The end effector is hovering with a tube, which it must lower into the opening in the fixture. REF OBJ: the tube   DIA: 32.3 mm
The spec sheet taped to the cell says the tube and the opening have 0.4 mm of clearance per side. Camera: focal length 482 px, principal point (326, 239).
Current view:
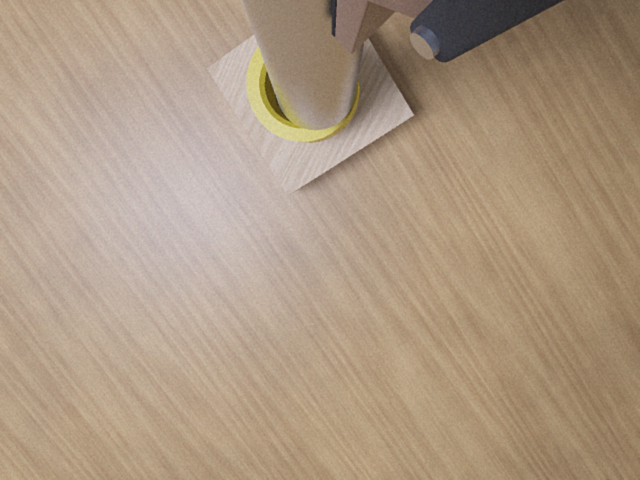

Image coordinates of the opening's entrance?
(301, 84)

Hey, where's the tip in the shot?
(315, 91)

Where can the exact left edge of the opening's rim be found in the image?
(263, 84)

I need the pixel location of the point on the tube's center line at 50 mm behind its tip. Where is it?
(311, 42)

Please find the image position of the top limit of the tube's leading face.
(315, 52)

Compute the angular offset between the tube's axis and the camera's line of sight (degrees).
17.0°

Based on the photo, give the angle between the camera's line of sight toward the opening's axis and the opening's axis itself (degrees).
10.7°

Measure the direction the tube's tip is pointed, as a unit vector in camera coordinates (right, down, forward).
[0.00, 0.00, 1.00]

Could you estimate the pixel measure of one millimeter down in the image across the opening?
2.4

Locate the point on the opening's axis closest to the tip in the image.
(300, 82)

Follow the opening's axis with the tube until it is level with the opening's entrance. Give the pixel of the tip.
(316, 92)

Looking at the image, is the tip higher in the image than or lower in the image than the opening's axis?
Lower

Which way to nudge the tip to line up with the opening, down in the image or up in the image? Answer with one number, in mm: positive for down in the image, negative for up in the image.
-3.7

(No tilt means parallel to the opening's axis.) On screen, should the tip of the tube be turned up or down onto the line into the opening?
up

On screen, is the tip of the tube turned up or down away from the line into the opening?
down

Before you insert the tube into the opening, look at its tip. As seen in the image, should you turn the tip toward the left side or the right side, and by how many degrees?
The right side, 4.7 degrees

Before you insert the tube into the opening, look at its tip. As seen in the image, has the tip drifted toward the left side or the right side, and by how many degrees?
The left side, 4.7 degrees
